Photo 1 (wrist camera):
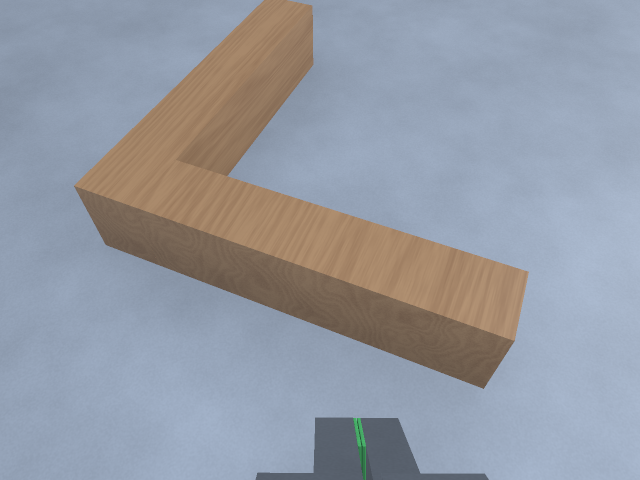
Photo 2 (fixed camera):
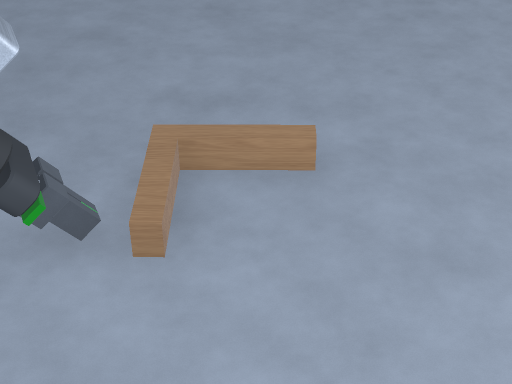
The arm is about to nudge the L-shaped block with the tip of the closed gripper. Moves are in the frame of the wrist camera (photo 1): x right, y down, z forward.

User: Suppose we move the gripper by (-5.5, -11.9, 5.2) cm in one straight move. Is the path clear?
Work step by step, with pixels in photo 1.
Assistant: Path of the gripper's tip: (356, 459) to (202, 86)
Height above the table: 1.1 cm to 4.5 cm
After 4.2 cm, a finger hits the L-shaped block at (337, 286).
Answer: No

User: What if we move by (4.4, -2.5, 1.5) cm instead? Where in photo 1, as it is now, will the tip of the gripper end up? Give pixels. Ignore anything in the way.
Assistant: (494, 358)

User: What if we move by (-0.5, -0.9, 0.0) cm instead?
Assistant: (337, 428)

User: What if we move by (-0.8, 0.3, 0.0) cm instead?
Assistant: (326, 471)
